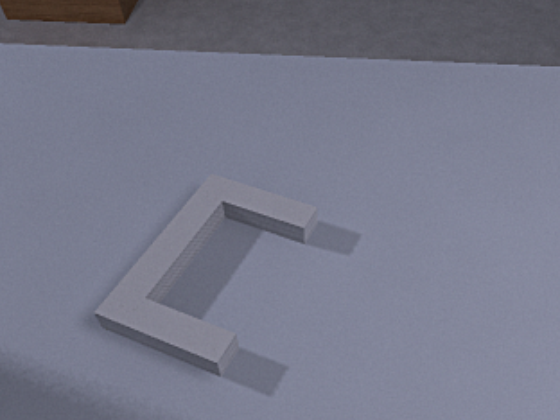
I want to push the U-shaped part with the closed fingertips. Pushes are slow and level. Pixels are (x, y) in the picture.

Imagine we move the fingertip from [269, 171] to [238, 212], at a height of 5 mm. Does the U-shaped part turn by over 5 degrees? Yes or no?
No
